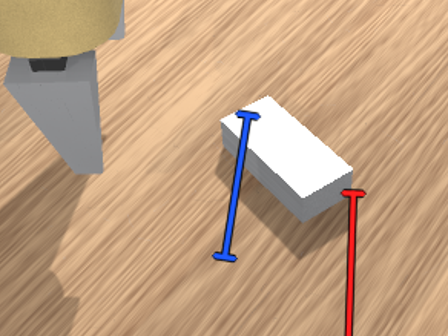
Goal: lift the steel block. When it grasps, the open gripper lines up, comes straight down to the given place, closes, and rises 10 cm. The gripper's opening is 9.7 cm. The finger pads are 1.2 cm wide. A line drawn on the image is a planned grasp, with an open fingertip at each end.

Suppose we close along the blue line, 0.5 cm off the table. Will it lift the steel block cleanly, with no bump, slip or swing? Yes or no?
No
